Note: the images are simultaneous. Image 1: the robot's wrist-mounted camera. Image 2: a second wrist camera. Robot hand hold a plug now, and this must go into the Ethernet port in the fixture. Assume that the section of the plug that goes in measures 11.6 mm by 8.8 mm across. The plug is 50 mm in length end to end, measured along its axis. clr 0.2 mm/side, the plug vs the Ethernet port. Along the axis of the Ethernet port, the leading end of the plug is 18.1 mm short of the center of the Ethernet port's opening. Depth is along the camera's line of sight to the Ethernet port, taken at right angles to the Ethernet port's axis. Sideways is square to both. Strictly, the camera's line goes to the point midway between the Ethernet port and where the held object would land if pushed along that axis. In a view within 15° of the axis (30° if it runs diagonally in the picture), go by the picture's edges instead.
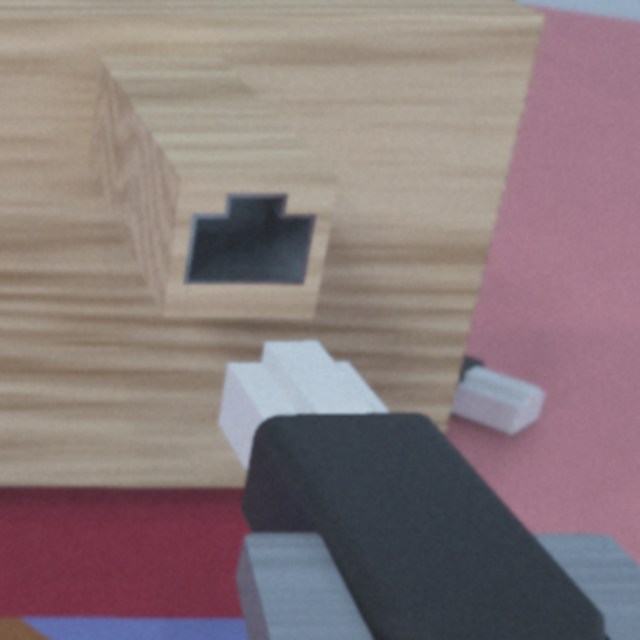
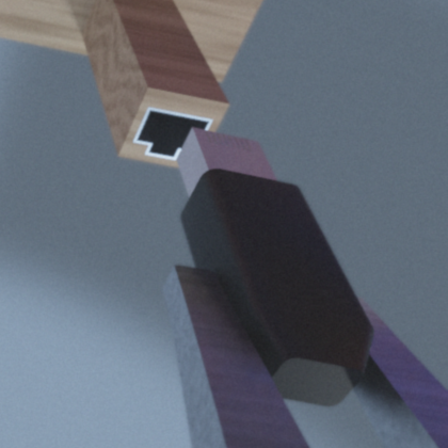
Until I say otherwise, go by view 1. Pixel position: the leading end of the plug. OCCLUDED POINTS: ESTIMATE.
[281, 392]
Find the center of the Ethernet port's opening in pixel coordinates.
[249, 249]
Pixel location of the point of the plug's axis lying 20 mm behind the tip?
[354, 495]
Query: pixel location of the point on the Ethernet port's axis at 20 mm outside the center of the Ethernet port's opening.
[303, 325]
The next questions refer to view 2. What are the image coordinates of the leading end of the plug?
[216, 149]
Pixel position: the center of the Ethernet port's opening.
[172, 130]
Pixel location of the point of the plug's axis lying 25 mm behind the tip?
[255, 245]
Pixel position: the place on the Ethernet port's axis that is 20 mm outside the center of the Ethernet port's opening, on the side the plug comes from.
[198, 192]
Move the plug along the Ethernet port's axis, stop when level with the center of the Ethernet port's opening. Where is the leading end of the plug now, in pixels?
[190, 95]
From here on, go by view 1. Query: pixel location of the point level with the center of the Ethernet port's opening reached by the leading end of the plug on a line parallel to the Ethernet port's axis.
[236, 318]
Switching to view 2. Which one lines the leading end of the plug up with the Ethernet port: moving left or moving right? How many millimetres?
left, 5.5 mm
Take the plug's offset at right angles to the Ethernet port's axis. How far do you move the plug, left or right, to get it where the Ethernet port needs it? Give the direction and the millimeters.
5.5 mm left
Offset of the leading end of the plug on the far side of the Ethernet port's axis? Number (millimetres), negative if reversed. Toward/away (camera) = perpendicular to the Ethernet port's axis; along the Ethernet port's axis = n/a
-5.7
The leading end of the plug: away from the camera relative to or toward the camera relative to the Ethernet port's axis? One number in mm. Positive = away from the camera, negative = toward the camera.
-5.7
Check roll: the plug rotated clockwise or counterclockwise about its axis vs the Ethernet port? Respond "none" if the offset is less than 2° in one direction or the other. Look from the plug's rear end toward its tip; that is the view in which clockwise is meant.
none
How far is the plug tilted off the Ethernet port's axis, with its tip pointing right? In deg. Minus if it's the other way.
1.8
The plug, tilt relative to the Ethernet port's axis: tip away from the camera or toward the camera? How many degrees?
away, 1.3°
